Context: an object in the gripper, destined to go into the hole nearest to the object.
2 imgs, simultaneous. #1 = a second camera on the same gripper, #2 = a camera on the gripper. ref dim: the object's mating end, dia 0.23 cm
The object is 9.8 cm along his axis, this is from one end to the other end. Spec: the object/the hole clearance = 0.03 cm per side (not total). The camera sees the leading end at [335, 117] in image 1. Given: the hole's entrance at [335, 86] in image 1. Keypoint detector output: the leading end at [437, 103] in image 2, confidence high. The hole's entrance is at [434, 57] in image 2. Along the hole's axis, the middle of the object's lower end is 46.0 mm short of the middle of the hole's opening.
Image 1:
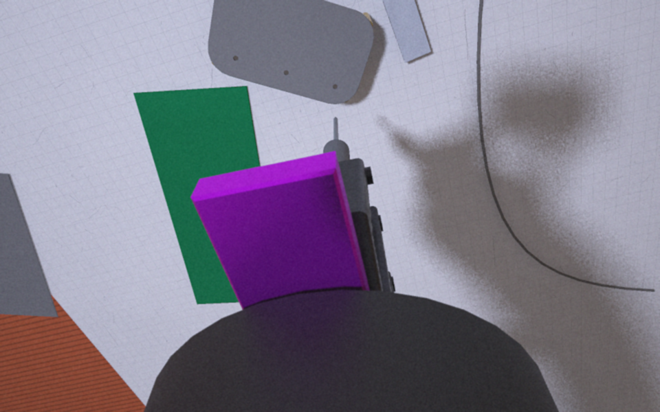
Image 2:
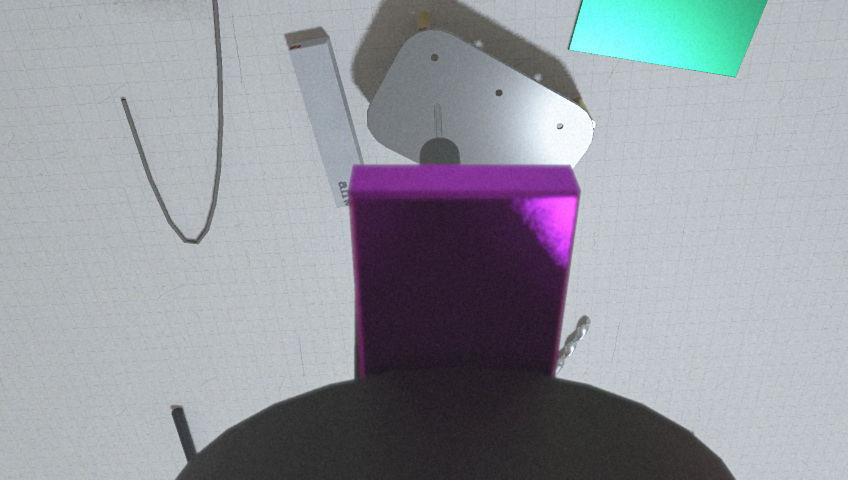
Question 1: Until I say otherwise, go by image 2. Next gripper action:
It's lined up and straight, so guide it straight in.
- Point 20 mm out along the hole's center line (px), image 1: [335, 98]
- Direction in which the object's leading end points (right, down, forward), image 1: [0.00, -0.54, 0.84]
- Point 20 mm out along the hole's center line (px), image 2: [435, 75]
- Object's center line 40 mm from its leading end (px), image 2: [439, 158]
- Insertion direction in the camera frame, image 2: [0.00, -0.54, 0.84]
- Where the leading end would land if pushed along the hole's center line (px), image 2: [435, 57]
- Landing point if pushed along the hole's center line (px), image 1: [334, 86]
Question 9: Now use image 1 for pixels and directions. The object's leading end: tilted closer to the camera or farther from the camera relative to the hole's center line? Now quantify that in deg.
0°
